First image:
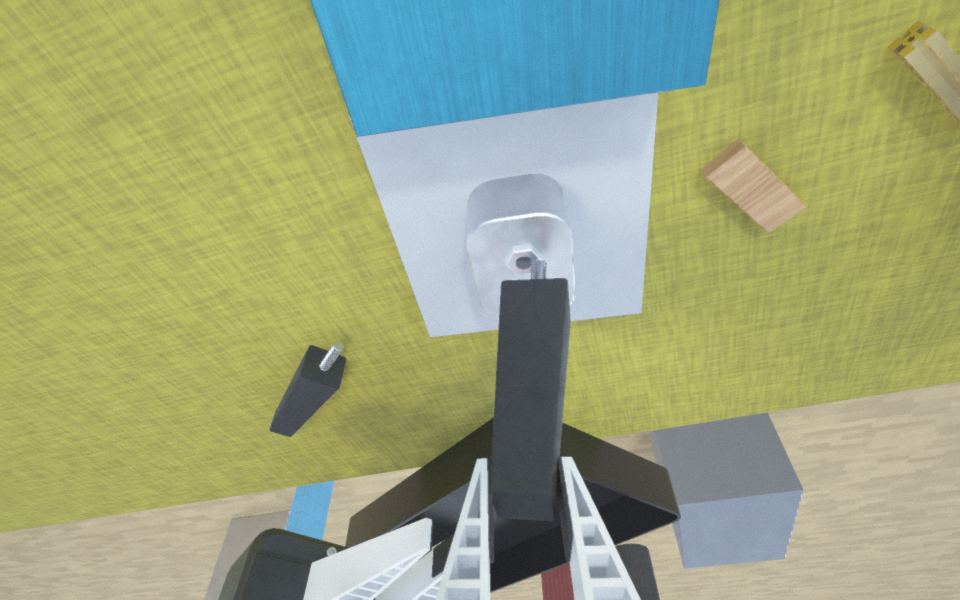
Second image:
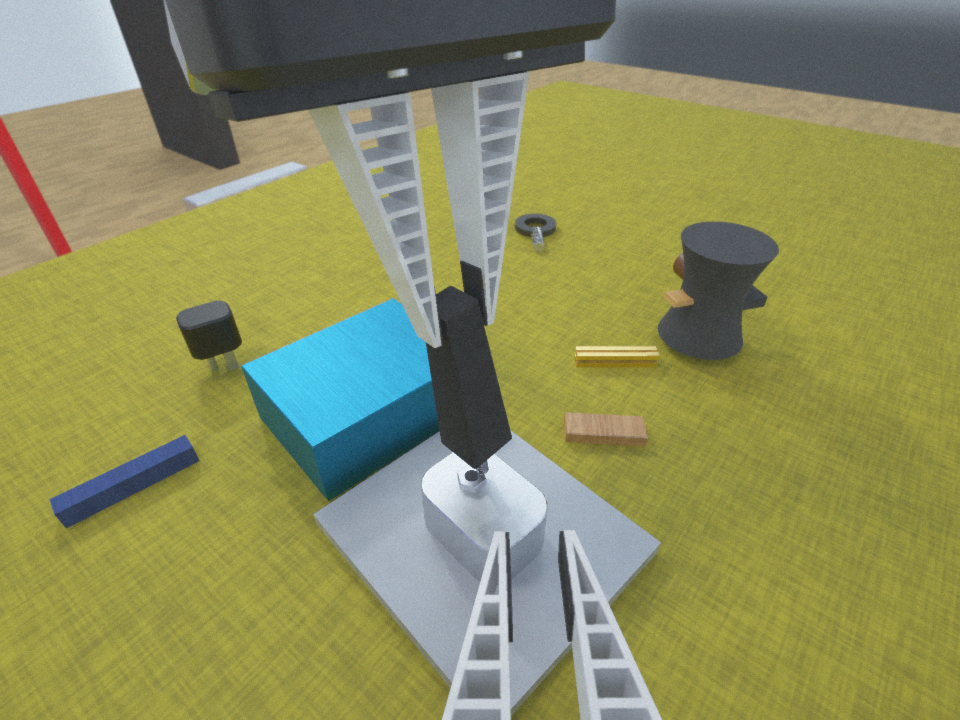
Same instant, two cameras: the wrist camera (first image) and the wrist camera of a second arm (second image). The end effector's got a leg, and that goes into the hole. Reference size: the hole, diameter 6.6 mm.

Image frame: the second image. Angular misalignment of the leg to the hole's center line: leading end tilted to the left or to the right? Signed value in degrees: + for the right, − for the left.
7
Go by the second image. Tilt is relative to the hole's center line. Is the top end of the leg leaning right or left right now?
Left
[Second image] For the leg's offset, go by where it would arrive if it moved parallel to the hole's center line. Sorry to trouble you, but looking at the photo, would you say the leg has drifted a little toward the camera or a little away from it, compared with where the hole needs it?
away
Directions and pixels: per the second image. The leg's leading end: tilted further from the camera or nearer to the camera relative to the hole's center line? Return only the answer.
Further
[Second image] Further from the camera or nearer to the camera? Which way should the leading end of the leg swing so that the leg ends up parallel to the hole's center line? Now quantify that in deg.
3° nearer
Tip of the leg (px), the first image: (539,264)
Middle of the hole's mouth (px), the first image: (523,262)
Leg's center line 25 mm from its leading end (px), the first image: (536,310)
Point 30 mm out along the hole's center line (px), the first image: (529,320)
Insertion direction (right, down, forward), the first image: [0.01, -0.71, 0.71]
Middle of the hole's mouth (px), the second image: (471,475)
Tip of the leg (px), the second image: (482,469)
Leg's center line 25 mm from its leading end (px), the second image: (475,434)
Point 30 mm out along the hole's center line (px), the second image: (470,429)
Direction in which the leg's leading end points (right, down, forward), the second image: [0.12, 0.73, 0.67]
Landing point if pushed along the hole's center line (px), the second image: (482,470)
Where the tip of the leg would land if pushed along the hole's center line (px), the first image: (539,263)
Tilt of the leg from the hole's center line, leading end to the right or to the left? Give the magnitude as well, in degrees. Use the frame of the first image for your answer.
7° right
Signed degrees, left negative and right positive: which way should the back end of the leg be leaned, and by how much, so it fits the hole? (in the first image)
+7°
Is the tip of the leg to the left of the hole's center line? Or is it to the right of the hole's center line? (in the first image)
Right
